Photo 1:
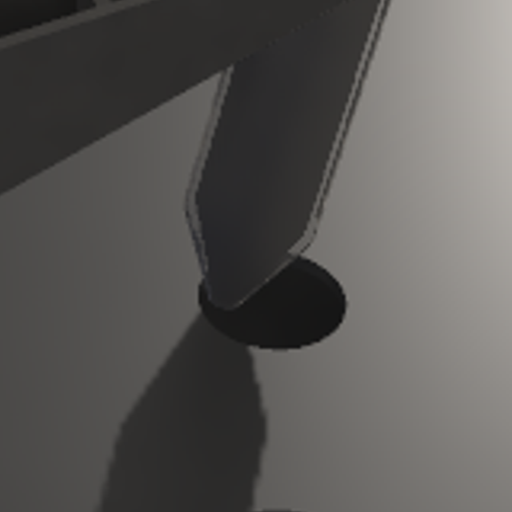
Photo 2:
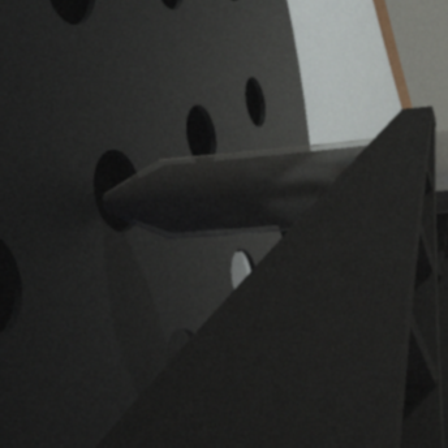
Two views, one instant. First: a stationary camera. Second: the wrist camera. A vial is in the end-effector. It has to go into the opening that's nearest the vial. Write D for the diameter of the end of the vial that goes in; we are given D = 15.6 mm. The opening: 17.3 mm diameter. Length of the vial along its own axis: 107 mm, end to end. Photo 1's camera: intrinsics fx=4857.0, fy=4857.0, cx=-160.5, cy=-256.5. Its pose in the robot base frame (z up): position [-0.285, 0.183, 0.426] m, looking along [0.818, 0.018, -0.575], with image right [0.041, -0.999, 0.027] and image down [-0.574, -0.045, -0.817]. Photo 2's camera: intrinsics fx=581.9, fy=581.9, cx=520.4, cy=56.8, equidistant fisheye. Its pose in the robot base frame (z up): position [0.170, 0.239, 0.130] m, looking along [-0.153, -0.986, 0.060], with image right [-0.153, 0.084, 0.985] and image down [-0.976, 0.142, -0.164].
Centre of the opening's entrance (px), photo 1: [272, 299]
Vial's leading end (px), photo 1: [224, 297]
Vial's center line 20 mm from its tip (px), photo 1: [261, 176]
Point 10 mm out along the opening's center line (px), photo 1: [278, 234]
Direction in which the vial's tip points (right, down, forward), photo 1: [-0.16, 0.76, 0.63]
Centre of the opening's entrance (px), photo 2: [118, 190]
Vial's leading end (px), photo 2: [107, 202]
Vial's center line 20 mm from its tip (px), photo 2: [193, 197]
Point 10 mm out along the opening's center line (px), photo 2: [155, 186]
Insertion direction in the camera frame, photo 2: [-0.98, 0.16, -0.06]
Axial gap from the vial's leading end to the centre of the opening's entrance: 0.05 cm
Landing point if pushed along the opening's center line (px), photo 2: [105, 202]
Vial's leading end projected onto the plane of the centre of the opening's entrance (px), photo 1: [224, 300]

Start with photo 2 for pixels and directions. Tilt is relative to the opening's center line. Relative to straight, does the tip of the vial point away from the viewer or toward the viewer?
toward

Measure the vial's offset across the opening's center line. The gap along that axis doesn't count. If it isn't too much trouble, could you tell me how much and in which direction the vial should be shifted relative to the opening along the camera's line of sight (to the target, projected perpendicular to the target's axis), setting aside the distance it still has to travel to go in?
5.2 mm away from the camera

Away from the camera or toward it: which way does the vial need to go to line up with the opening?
away

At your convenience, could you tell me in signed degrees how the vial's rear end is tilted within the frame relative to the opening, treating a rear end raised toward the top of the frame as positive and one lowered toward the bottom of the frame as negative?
-2°

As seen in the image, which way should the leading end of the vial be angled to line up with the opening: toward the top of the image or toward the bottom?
bottom

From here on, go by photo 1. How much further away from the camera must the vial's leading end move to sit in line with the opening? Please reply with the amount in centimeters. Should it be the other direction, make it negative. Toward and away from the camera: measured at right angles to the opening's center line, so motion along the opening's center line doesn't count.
0.11

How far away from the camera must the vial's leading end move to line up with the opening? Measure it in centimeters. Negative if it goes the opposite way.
0.11
